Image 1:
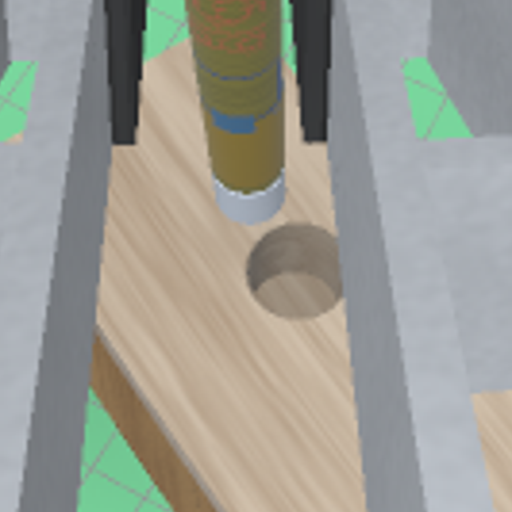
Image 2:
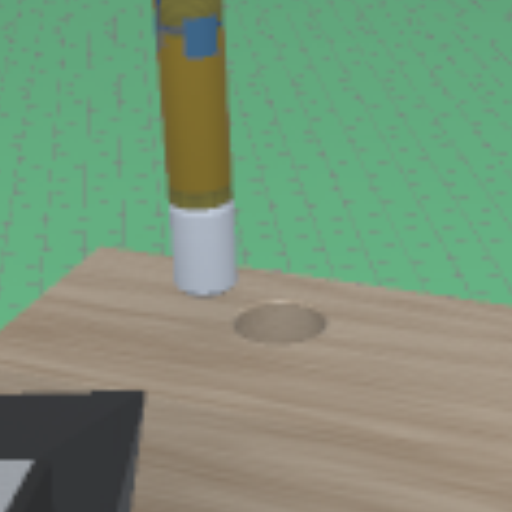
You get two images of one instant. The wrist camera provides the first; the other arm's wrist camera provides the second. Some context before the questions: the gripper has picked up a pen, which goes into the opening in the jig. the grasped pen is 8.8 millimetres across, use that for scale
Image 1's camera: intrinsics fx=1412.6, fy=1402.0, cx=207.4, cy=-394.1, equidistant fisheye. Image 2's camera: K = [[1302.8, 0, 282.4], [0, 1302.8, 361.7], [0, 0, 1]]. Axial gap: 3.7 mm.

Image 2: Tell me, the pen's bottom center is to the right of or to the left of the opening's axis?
Left
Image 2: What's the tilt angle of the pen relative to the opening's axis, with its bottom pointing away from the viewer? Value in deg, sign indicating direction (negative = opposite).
1
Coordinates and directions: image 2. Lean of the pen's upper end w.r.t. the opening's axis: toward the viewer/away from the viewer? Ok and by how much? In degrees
Toward, 1°
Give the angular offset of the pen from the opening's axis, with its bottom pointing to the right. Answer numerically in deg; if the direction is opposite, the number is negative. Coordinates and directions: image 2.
1
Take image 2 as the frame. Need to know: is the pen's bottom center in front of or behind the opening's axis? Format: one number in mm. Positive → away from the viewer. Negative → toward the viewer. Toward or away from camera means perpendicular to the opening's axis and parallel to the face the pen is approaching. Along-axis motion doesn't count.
4
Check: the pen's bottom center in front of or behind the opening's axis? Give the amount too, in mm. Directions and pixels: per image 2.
Behind, 4 mm
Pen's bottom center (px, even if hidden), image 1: [250, 194]
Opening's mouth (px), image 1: [298, 269]
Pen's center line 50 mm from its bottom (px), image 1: [236, 31]
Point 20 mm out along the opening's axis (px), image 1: [303, 224]
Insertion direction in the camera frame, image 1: [0.03, 0.67, 0.74]
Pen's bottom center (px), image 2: [206, 286]
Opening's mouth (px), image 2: [279, 321]
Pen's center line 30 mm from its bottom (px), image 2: [192, 77]
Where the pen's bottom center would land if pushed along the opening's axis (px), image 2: [207, 310]
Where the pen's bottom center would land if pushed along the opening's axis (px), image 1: [250, 203]
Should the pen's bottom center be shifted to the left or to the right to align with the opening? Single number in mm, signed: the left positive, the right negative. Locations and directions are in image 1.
-6
